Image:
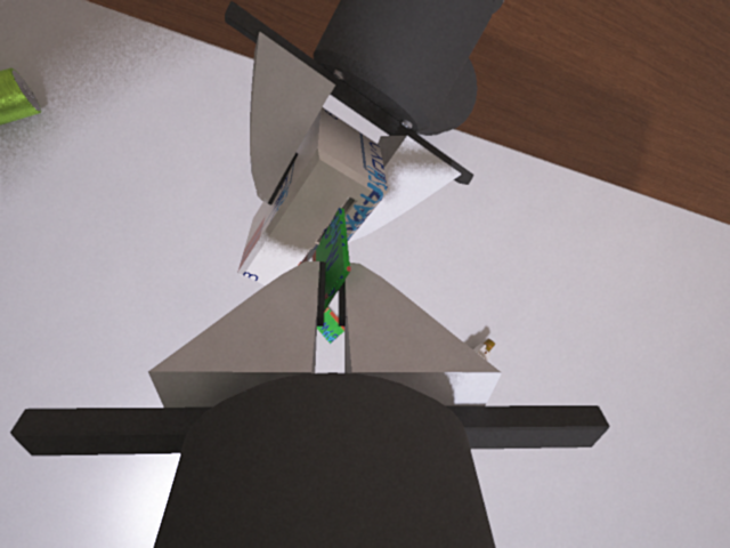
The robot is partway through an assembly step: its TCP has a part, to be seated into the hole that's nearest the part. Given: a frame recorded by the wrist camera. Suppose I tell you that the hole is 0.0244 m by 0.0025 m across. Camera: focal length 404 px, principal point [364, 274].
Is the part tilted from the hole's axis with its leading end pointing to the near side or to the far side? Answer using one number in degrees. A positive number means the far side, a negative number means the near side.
-2
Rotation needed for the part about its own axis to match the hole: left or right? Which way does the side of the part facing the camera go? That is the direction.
right
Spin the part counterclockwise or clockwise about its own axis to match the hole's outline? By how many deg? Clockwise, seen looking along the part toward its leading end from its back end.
clockwise, 8°
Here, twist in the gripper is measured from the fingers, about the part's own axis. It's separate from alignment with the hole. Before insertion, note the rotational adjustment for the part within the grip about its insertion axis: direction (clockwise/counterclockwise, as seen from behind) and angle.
Counterclockwise, 23°
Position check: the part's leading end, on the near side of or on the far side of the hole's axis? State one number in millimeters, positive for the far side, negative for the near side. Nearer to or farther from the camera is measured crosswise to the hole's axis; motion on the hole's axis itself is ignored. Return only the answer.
-3.7
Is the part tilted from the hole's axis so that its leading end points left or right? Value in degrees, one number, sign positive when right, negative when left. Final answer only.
-3
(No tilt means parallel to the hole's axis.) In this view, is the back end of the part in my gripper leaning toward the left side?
No
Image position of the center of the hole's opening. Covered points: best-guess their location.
[335, 222]
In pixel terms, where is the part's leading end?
[327, 233]
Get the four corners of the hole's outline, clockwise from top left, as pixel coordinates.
[349, 197], [355, 201], [321, 245], [316, 242]
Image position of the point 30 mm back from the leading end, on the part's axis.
[330, 292]
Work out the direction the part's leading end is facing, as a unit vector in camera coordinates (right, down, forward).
[-0.10, -0.67, 0.73]
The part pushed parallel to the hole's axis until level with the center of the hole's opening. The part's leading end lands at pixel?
[328, 214]
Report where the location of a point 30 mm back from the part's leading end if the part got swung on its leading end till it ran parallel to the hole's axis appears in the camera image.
[325, 290]
